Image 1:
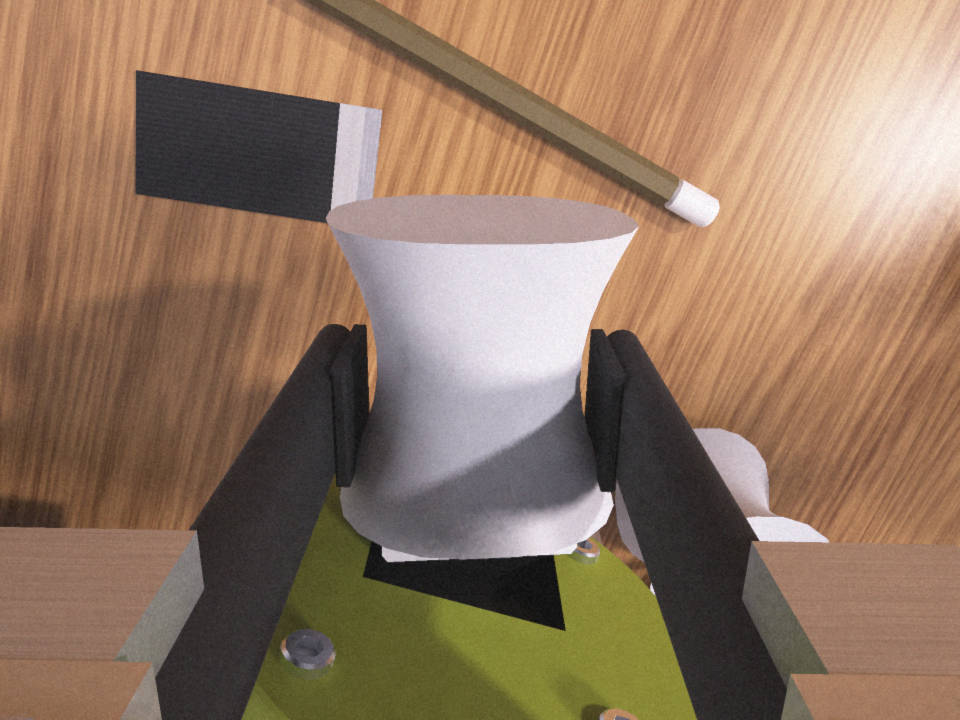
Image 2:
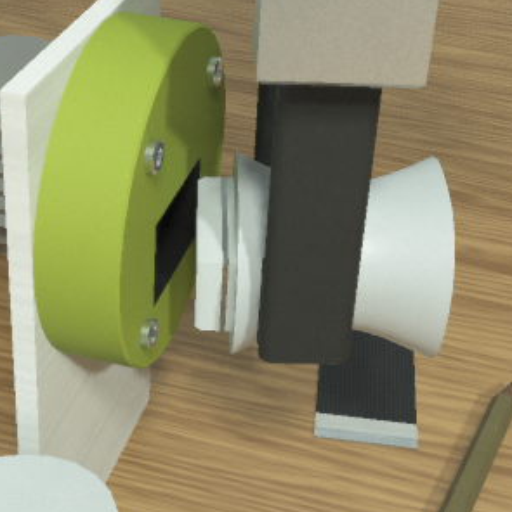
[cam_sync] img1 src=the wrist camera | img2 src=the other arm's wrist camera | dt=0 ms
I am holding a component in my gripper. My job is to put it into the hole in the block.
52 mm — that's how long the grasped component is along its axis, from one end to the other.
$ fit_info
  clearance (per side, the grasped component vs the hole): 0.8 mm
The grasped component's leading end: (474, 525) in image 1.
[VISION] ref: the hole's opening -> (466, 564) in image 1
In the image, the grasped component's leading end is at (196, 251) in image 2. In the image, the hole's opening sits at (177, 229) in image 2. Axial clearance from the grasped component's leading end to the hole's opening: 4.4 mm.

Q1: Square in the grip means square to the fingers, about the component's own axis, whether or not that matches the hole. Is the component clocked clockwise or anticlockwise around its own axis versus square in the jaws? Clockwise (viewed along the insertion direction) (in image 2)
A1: anticlockwise
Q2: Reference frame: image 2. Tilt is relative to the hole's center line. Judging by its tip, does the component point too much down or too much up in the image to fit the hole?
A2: down
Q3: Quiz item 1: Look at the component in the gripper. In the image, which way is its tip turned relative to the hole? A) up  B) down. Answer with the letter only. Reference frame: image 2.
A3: B
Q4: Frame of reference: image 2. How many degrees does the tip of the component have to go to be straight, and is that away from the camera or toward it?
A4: 13.5°, away from the camera
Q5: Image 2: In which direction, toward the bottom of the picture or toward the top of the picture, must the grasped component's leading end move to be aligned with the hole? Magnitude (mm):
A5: up, 4 mm
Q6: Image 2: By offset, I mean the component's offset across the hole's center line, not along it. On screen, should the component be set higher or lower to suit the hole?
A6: higher
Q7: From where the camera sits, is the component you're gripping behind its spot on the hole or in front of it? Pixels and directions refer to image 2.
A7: Behind
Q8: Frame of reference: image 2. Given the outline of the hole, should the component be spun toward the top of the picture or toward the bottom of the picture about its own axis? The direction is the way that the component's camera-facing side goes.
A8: up
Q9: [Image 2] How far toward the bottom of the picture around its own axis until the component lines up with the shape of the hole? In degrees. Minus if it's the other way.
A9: -6.1
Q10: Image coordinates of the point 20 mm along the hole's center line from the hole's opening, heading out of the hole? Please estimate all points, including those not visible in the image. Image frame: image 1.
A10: (505, 459)
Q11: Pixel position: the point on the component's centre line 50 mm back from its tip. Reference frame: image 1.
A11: (480, 230)
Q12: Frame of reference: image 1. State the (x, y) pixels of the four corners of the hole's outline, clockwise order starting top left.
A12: (380, 505), (553, 553), (565, 631), (362, 576)
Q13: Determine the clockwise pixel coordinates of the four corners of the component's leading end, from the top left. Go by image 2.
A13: (197, 180), (197, 261), (194, 326), (195, 243)
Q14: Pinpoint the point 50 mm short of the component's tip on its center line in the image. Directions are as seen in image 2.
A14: (420, 257)
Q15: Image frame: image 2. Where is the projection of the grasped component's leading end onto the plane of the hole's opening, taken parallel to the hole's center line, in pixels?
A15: (177, 247)
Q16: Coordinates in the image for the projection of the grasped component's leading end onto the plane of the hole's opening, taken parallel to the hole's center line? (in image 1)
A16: (467, 547)
